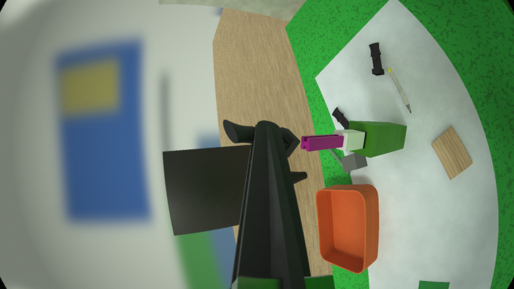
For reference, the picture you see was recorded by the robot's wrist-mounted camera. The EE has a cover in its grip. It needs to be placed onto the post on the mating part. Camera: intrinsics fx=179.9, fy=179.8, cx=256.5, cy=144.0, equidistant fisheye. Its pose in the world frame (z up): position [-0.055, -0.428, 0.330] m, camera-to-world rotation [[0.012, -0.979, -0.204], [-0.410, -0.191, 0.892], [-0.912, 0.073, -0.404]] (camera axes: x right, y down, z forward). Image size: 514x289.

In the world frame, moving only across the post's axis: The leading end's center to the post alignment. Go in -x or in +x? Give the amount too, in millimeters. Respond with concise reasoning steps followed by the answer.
Move down in the image ≈ 1.8 mm, along [-0.97, -0.24, 0.00]
Move away from the camera ≈ -1.1 mm, along [-0.24, 0.97, 0.00]
x: 1.8 × -0.97 + -1.1 × -0.24 = -1.5 mm
Answer: -x, 1.5 mm
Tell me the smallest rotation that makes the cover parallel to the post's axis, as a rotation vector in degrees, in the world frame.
[-16, -15, 0]
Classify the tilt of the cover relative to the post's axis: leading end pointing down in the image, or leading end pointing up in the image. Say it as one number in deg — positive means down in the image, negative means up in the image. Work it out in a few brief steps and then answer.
Leading end at (288, 143)
50 mm back along its center line: (244, 133)
If it were straight, that would be at (233, 147)
The difference has a component of 12.2 px up in the image
At about 1.37 px/mm, that's 12.2 / 1.37 = 8.9 mm
Its rear end leans asin(8.9 / 50) = 10° that way, so its leading end points down in the image
Answer: 10
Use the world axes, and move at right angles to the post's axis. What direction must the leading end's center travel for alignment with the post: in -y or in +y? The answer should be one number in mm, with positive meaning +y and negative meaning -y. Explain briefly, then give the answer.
Move down in the image ≈ 1.8 mm, along [-0.97, -0.24, 0.00]
Move away from the camera ≈ -1.1 mm, along [-0.24, 0.97, 0.00]
y: 1.8 × -0.24 + -1.1 × 0.97 = -1.5 mm
Answer: -1.5
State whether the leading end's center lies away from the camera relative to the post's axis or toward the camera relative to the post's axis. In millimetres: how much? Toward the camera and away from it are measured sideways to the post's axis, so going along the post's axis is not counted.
away, 1.1 mm
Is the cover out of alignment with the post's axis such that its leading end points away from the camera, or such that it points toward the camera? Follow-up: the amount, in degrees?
away, 19°
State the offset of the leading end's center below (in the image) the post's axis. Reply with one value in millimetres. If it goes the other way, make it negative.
-1.8
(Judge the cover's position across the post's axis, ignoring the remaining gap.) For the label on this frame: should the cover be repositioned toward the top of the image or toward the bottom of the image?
Bottom
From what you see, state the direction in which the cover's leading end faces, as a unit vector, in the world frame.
[-0.25, 0.27, -0.93]
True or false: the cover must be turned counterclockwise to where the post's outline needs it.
True
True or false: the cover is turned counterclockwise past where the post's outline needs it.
False
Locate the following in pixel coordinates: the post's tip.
(305, 143)
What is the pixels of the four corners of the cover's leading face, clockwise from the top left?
(288, 128), (301, 141), (288, 158), (276, 144)
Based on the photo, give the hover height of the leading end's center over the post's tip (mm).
18.1 mm
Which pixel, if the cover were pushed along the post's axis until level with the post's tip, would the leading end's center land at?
(304, 141)
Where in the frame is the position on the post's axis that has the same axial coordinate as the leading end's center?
(289, 145)
